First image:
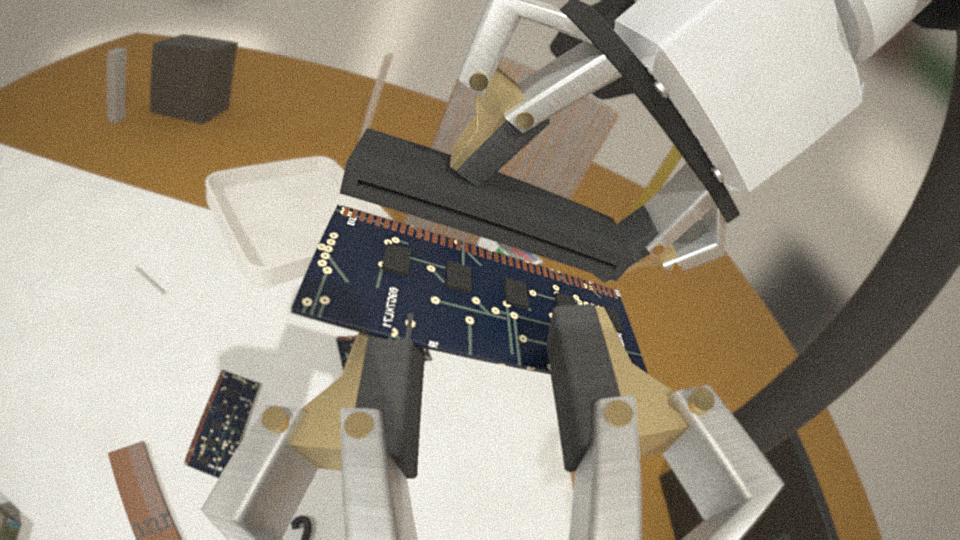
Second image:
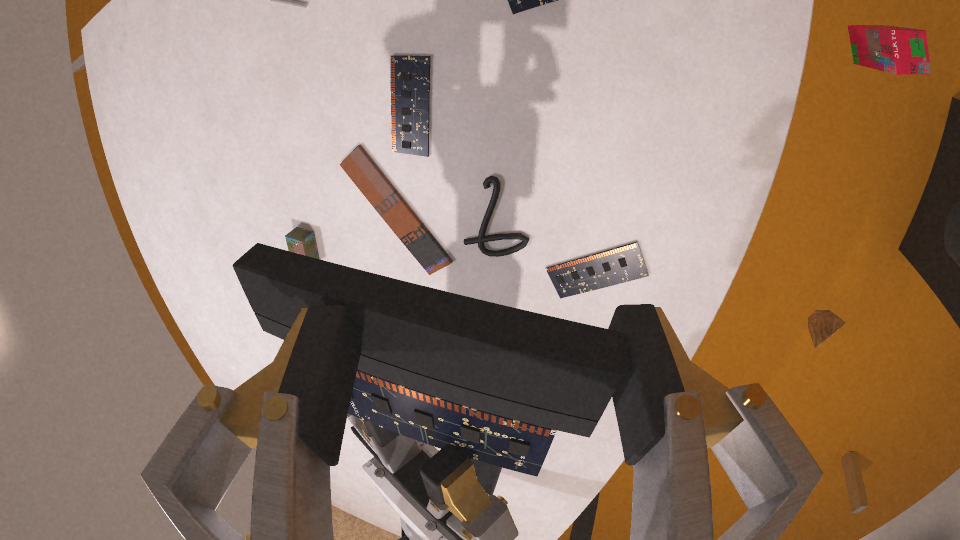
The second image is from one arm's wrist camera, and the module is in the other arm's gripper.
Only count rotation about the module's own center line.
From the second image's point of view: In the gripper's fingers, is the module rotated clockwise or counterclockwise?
counterclockwise

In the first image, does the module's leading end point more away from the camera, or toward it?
away
